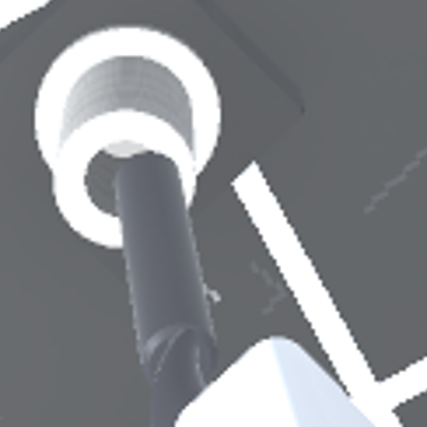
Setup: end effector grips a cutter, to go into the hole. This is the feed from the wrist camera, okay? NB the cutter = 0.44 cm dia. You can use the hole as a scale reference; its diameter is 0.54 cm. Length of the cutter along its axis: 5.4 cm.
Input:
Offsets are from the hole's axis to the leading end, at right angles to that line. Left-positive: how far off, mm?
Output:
-1.5 mm
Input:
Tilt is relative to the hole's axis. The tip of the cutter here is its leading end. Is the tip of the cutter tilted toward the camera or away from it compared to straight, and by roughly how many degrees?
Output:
Toward the camera, 7°
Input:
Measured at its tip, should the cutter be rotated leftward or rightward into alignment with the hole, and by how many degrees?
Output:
Rightward, 5°
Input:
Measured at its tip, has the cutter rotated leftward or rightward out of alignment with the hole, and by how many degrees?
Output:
Leftward, 5°
